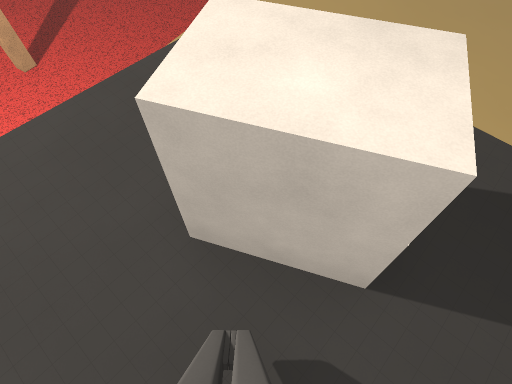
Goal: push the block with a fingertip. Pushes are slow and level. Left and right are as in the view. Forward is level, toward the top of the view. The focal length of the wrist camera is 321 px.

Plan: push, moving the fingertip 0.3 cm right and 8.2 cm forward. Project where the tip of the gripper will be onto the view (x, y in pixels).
(242, 177)

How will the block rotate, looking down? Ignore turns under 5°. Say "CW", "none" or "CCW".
CW

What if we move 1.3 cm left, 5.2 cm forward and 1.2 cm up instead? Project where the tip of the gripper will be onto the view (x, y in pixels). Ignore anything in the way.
(207, 213)
